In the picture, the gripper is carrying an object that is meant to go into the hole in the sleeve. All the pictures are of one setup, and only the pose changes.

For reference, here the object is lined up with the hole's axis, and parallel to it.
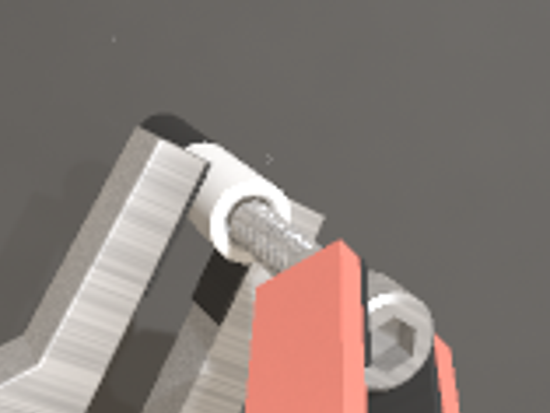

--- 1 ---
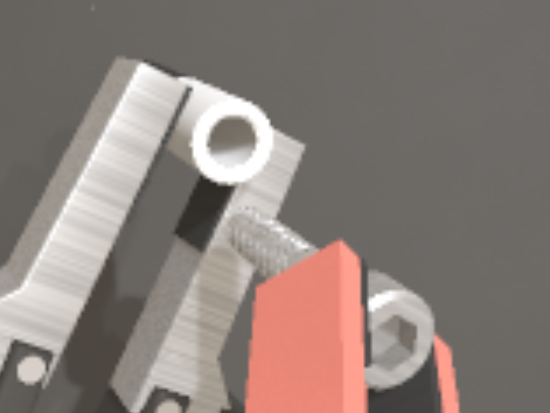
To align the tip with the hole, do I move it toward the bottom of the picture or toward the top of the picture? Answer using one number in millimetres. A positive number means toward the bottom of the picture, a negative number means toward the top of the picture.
-13
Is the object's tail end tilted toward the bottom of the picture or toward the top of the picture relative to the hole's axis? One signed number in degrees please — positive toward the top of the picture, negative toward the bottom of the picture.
0
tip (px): (247, 229)
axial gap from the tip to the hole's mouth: 5 mm
